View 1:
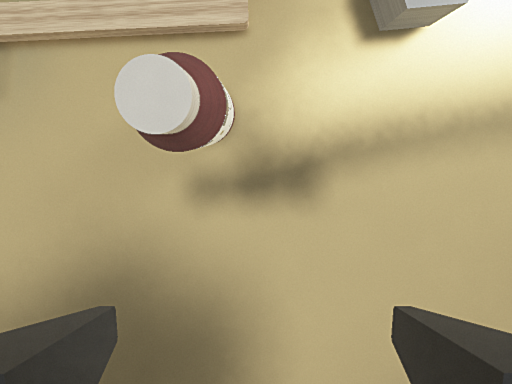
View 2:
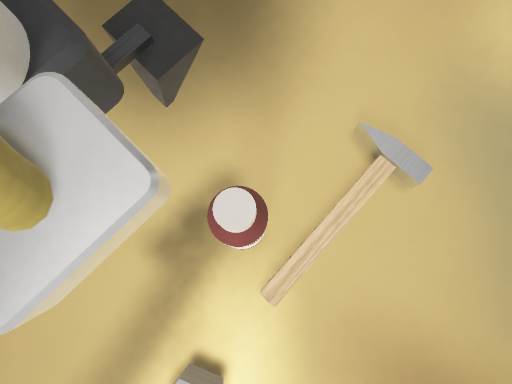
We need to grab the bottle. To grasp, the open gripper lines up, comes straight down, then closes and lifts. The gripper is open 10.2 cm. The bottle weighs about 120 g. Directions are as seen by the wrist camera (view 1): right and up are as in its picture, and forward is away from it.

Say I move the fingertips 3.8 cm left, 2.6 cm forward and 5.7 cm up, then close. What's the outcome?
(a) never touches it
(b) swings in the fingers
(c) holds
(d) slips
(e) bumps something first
a

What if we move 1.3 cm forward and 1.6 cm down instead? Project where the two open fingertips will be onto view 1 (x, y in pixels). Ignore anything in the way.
(129, 350) and (379, 350)

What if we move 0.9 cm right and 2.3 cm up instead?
(142, 262) and (417, 262)

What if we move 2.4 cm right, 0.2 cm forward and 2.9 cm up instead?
(183, 243) and (454, 243)

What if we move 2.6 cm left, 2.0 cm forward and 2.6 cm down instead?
(75, 365) and (312, 364)
